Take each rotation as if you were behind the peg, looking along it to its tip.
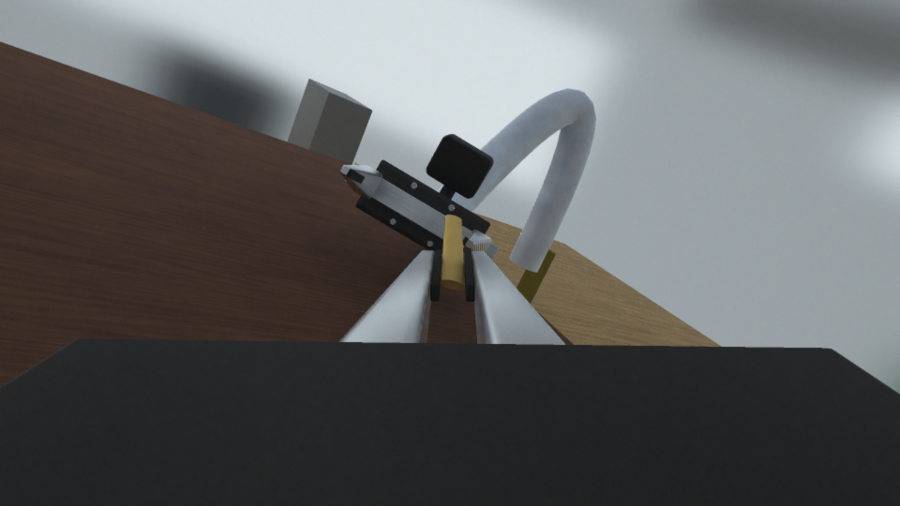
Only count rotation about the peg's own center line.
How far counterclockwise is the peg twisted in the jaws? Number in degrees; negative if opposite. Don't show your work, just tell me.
-15
